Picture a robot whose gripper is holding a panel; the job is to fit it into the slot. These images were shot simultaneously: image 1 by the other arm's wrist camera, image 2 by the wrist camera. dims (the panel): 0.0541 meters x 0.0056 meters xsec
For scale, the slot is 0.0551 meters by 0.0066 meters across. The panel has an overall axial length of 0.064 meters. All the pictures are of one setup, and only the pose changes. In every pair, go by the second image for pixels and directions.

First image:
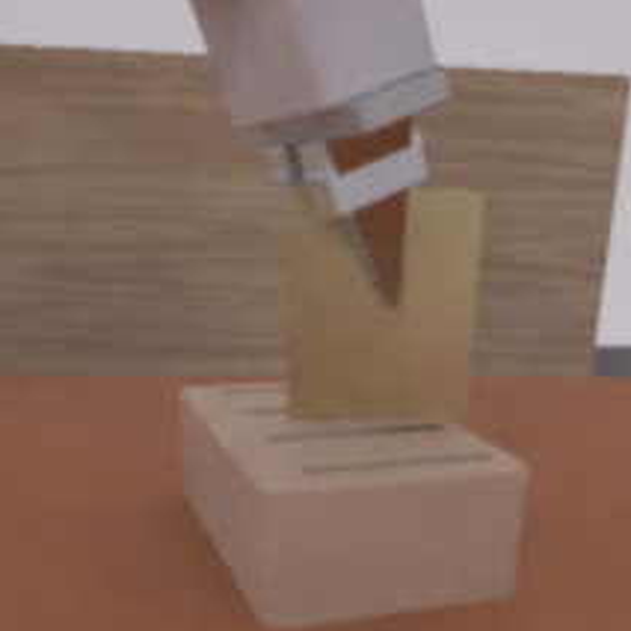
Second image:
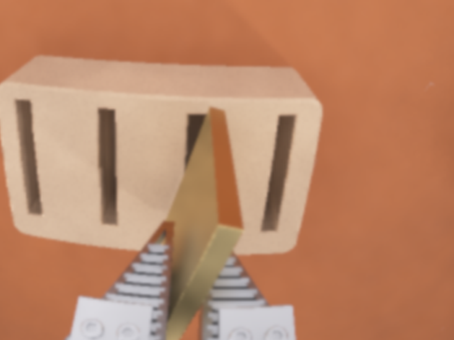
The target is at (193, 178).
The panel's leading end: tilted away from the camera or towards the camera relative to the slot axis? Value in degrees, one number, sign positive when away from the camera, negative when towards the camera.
0

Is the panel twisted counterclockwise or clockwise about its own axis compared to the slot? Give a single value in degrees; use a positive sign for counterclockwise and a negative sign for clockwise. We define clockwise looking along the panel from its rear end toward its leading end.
-15

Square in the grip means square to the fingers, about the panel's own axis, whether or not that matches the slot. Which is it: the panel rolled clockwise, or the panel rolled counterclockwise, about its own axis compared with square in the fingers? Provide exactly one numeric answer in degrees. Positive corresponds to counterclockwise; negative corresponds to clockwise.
-15

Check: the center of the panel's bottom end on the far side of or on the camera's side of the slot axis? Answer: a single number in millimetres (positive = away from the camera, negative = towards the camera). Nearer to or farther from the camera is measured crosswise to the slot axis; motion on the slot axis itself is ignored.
-6

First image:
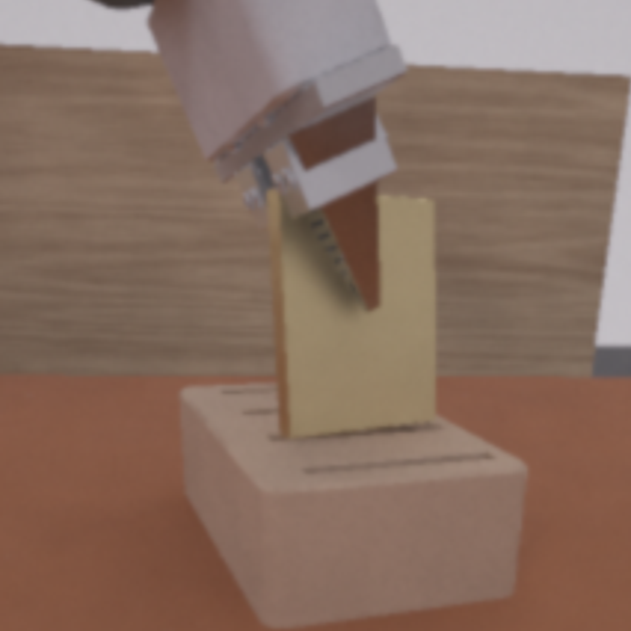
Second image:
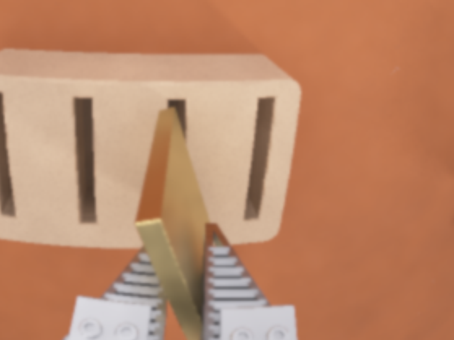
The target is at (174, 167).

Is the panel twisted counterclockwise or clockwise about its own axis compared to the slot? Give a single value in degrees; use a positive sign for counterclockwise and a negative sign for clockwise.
18

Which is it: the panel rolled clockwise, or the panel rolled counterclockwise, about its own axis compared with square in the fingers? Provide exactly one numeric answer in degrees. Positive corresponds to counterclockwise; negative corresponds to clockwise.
18

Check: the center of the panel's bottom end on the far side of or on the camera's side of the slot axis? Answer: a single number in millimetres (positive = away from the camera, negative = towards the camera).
2

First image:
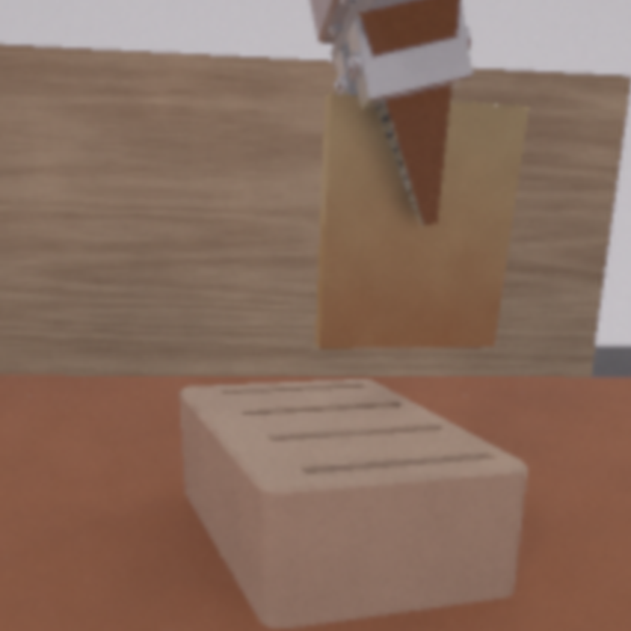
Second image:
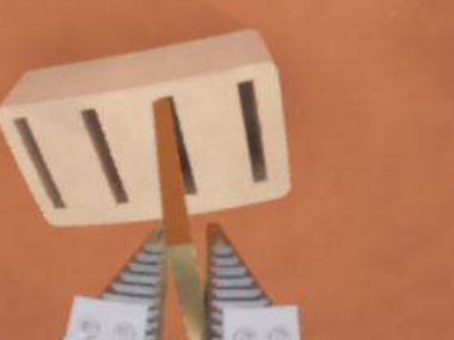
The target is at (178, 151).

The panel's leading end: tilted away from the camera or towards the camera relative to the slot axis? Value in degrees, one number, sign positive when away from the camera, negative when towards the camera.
1

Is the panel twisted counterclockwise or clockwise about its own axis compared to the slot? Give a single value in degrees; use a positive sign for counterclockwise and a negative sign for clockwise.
-4

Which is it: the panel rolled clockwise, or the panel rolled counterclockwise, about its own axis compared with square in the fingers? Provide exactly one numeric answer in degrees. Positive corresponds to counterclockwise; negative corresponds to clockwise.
10

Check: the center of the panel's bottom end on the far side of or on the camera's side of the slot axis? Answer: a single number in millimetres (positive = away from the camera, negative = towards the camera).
-14

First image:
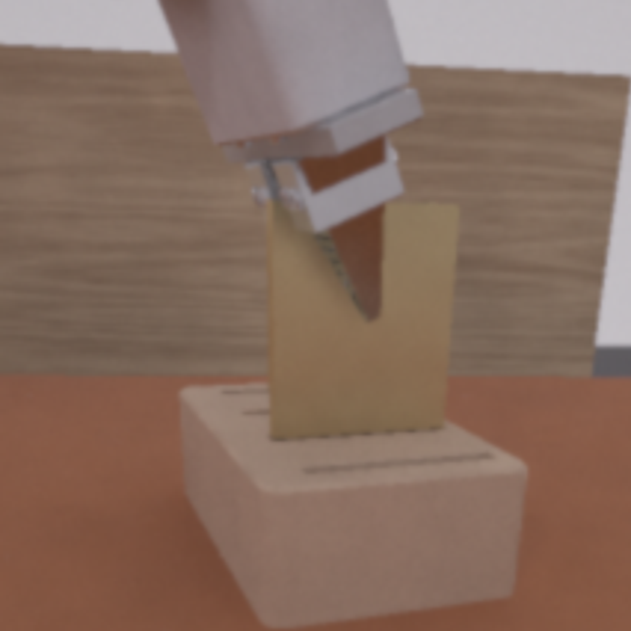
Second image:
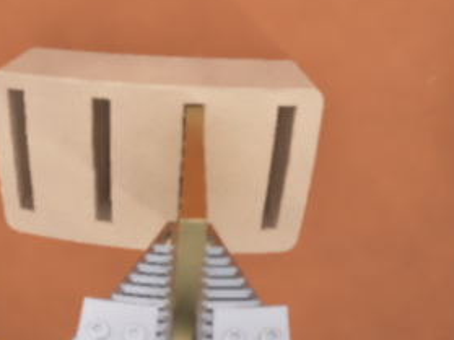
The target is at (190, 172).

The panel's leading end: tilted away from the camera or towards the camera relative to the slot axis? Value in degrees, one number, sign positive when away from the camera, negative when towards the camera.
0

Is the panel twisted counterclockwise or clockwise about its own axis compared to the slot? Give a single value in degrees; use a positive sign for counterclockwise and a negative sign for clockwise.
0

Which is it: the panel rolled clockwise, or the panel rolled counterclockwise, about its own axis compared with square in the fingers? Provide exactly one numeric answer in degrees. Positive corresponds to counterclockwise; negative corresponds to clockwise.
0

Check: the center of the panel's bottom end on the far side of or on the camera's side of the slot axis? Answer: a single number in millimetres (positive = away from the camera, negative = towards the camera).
0

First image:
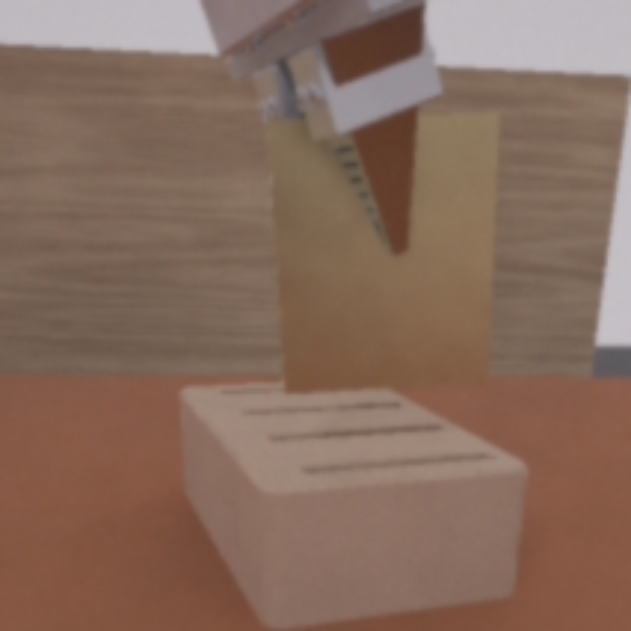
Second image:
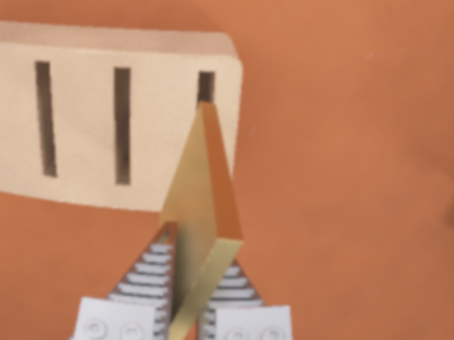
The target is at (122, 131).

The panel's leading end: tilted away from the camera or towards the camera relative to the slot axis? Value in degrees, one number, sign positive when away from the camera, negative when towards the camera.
-4

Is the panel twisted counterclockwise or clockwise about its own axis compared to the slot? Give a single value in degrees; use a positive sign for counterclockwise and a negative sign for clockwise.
-13

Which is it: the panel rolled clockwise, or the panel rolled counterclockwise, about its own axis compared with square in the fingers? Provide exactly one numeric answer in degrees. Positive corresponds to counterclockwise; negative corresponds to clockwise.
-14

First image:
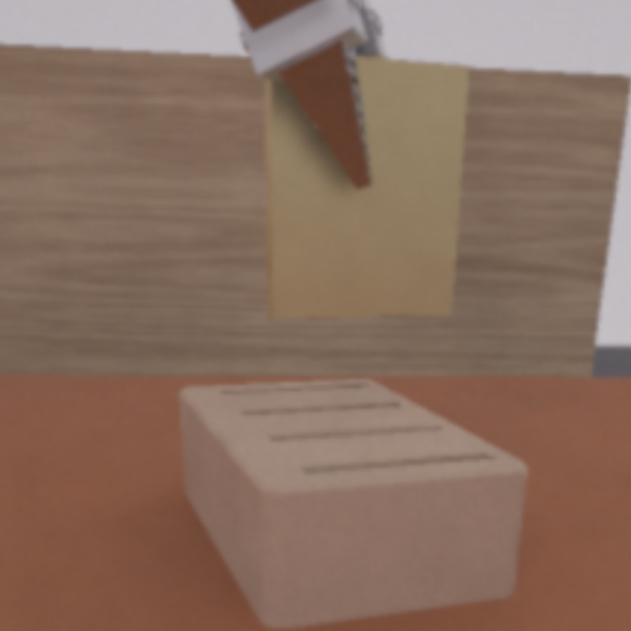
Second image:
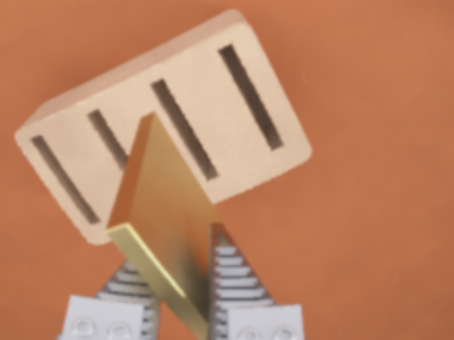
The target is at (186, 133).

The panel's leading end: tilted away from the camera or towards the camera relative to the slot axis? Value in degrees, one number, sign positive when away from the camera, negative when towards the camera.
0

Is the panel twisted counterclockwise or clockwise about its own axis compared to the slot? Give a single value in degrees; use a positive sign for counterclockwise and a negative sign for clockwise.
0

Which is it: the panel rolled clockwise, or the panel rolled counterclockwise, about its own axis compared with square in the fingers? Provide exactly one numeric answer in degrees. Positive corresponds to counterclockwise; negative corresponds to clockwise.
30

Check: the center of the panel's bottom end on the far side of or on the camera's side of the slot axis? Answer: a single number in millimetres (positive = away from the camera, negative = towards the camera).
0
